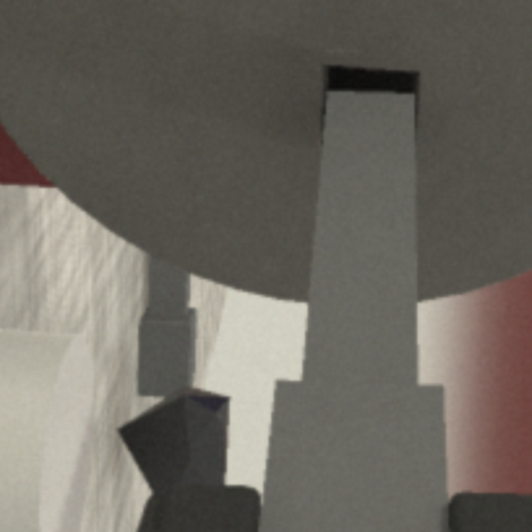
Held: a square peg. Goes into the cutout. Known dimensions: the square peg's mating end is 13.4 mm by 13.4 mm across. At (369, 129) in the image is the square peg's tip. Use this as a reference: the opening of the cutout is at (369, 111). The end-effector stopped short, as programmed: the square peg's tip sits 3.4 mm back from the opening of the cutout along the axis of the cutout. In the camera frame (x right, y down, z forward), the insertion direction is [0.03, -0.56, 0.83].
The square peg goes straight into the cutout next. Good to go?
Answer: No. Twist the square peg 2° clockwise, as seen from its rear end. Shift the square peg 1.3 mm towards the camera. Then push it straight in.
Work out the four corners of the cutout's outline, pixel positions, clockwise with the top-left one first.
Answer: (324, 66), (419, 73), (411, 154), (320, 148)
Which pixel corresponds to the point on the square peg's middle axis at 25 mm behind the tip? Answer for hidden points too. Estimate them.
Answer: (366, 222)
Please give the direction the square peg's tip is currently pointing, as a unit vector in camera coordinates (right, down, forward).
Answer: [0.03, -0.58, 0.81]
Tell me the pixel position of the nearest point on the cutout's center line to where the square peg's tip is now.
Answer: (368, 121)
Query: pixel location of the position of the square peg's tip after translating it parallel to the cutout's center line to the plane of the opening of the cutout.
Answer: (370, 118)
